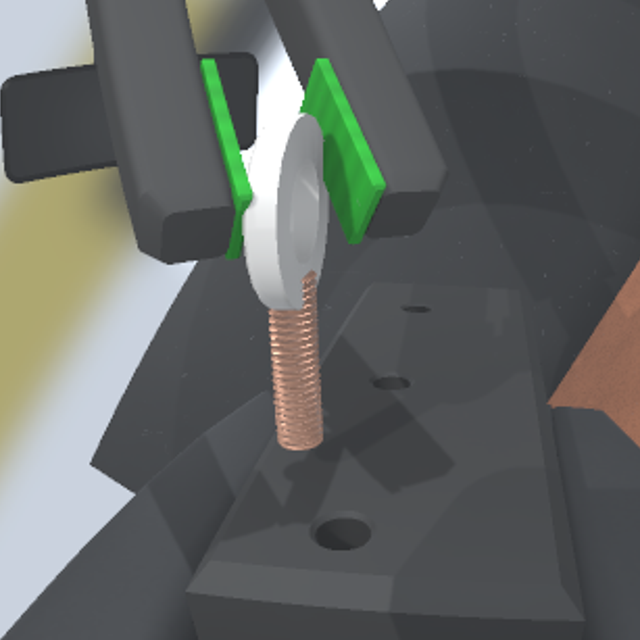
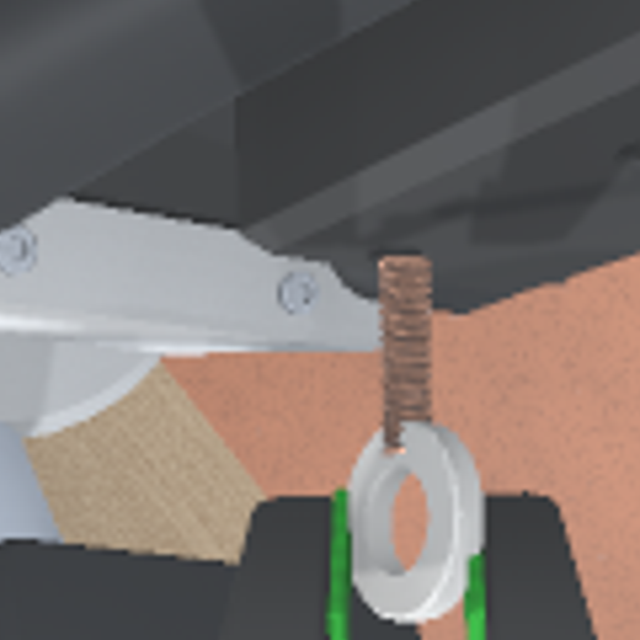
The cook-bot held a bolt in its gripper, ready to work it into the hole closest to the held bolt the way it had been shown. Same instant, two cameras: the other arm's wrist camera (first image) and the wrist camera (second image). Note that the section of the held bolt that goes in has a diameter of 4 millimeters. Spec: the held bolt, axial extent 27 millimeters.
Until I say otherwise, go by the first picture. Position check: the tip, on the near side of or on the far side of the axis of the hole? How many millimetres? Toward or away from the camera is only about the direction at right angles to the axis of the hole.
far side, 9.1 mm

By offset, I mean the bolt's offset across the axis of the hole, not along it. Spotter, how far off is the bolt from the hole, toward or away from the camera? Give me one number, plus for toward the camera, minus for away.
-9.1 mm

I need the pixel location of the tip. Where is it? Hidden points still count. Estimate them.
(300,440)

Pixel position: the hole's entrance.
(342,529)

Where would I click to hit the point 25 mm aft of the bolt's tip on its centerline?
(290,134)

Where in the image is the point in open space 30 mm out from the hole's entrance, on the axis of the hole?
(334,106)

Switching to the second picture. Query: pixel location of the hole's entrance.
(397,256)

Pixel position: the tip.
(404,261)

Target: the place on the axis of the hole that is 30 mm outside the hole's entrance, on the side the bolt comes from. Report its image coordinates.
(403,629)

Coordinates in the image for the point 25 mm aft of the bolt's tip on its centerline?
(410,600)

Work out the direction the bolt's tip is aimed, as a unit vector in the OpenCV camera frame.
[-0.02, -1.00, 0.01]

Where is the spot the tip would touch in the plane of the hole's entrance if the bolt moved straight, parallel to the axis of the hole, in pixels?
(404,220)

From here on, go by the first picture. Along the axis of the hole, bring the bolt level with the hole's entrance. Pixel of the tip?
(303,471)

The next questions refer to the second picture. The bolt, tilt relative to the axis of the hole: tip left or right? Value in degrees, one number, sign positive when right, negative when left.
0
